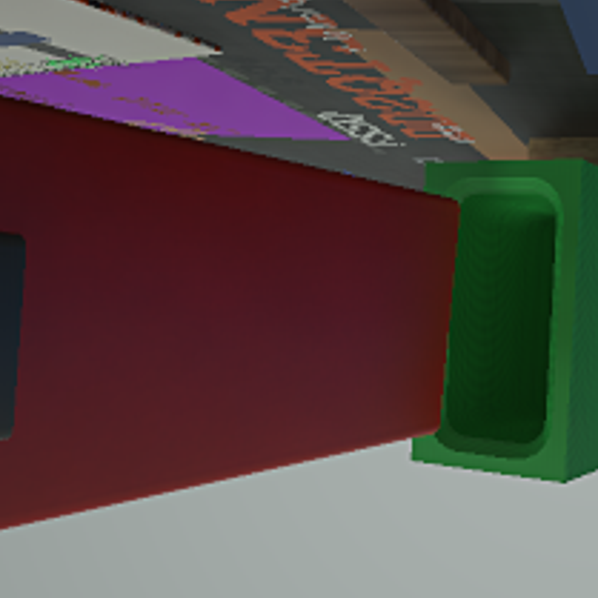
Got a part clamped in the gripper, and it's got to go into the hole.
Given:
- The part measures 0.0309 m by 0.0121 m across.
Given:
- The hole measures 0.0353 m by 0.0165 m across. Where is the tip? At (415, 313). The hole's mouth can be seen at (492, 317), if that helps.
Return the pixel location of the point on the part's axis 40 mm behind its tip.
(148, 312)

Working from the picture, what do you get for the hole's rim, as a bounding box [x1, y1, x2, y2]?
[436, 191, 551, 448]

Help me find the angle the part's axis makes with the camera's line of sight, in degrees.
36°

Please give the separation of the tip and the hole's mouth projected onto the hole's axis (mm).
9.8 mm

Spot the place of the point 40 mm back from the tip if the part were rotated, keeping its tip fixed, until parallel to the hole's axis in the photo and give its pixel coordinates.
(148, 305)

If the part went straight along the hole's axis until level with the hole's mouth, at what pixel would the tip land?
(455, 314)

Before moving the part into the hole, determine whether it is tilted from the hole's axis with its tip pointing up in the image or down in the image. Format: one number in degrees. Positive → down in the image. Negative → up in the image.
-1

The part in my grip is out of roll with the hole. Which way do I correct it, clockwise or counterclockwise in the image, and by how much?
Counterclockwise, by 4°.

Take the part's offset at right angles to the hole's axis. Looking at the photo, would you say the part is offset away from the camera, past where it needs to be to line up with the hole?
Yes

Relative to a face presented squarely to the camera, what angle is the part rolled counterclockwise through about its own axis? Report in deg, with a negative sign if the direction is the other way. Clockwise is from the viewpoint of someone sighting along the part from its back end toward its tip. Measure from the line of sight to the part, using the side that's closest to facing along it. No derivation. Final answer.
-6
